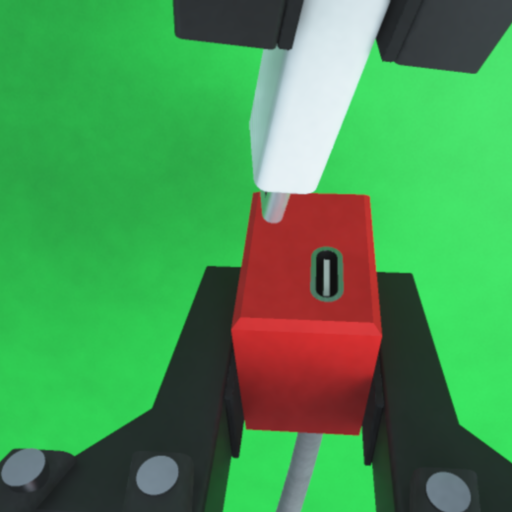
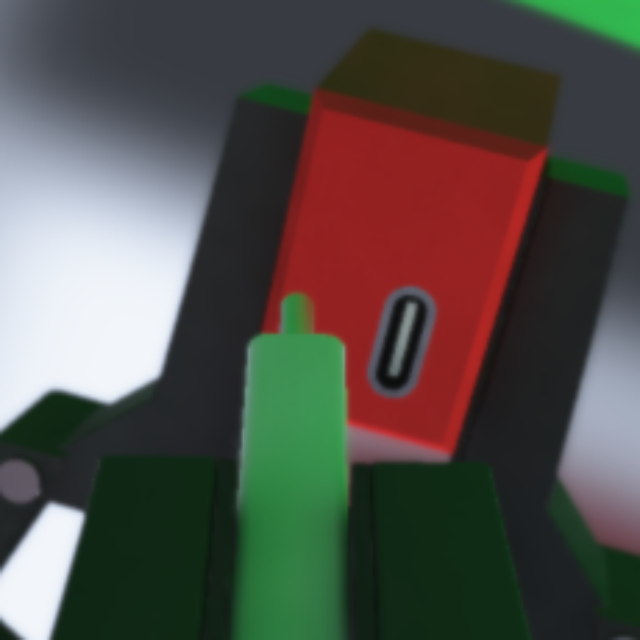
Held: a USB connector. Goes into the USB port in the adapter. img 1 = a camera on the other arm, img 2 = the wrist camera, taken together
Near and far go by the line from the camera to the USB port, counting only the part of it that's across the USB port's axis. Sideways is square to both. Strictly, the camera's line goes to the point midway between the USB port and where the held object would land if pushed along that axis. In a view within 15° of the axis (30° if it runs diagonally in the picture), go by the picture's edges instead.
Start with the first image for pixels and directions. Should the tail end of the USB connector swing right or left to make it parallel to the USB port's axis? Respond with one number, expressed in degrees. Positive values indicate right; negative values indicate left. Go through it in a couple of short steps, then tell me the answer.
Tip at [270, 196]
20 mm back along its center line: [310, 54]
If it were straight, that would be at [263, 26]
The difference has a component of 47.7 px right
At about 10.93 px/mm, that's 47.7 / 10.93 = 4.4 mm
Its tail end leans asin(4.4 / 20) = 13° that way, so its tip points left
=> -13
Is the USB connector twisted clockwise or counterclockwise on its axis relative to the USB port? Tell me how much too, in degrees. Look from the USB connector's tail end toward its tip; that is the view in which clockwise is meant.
counterclockwise, 10 degrees
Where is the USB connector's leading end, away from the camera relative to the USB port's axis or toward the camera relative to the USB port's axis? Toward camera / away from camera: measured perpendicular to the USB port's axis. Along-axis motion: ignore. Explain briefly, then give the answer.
The first image: tip at [270, 196], USB port at [326, 273]
The second image: tip at [296, 337], USB port at [401, 343]
Let g be the gap along the axis, d the offset away from the first image's camera, and s the offset to the right in the first image
s ≈ -7.4 mm
In the first image it looks 8.8 mm out along the axis: 0.68 g + 0.73 d + 0.06 s = 8.8
In the second image it looks 2.3 mm out along the axis: 0.38 g - 0.92 d - 0.1 s = 2.3
Solving: g = 10.7 mm, d = 2.7 mm
=> away
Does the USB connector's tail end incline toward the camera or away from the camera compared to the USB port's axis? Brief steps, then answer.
If it were straight, the USB connector would be seen about 52° from end-on
It's seen about 41° from end-on
Its tail end leans 52 - 41 = 11° toward the camera, so its tip points away from the camera
=> toward
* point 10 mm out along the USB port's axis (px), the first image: [331, 216]
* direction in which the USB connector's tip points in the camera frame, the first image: [-0.19, 0.49, 0.85]
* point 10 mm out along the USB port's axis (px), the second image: [383, 389]
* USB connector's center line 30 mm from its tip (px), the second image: [290, 614]
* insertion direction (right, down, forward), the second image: [0.24, -0.48, 0.84]
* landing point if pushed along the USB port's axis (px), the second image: [321, 291]
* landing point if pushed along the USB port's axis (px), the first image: [272, 257]
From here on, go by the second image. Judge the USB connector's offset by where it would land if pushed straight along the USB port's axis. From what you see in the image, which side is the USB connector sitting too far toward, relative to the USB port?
The left
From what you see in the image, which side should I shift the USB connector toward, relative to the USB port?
The right
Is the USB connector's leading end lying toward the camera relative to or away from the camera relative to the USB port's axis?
toward
